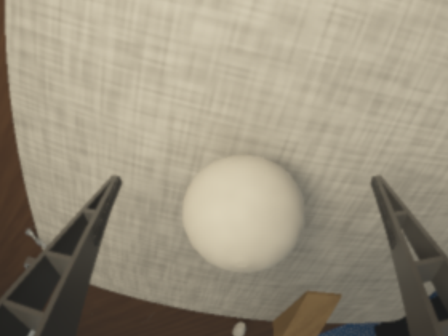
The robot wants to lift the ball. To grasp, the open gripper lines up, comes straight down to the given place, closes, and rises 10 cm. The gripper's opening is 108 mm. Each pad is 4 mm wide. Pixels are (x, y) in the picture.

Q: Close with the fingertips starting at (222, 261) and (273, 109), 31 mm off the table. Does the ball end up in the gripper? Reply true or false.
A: true
